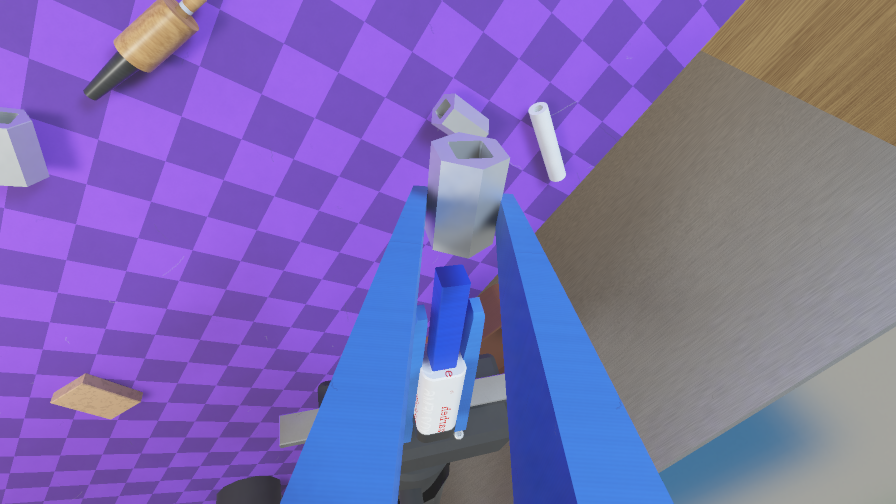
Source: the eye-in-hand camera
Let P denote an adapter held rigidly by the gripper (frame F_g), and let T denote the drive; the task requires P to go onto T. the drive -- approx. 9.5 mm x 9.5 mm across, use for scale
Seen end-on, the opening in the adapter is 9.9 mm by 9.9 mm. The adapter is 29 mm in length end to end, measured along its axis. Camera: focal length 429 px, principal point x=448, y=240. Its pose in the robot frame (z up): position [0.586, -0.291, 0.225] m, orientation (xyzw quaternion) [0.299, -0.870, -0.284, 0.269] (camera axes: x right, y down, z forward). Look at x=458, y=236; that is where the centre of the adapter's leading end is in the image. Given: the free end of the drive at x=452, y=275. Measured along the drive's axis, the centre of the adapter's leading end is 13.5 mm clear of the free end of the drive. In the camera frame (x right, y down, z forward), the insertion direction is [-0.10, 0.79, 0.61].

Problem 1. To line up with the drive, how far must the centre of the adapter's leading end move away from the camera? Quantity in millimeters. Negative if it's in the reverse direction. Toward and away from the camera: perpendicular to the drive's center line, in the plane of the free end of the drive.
-3

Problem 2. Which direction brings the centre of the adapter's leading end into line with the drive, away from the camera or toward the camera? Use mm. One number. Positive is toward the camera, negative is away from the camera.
3

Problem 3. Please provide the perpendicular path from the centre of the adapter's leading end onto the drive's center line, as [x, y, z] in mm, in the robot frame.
[0.9, 0.5, 2.5]

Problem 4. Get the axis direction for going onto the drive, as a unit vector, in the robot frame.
[-0.61, 0.79, 0.06]

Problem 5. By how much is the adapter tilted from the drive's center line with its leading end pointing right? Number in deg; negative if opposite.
0

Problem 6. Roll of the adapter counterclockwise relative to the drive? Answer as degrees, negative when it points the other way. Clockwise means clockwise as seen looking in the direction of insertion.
0

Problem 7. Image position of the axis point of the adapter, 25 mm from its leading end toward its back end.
x=468, y=162

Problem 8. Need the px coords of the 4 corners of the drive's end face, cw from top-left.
x=434, y=267, x=462, y=264, x=471, y=284, x=442, y=287

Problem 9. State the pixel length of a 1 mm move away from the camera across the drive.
2.1

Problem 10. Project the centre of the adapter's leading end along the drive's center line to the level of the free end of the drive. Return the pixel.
x=453, y=269

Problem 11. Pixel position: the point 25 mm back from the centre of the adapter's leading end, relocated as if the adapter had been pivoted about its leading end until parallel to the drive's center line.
x=468, y=162
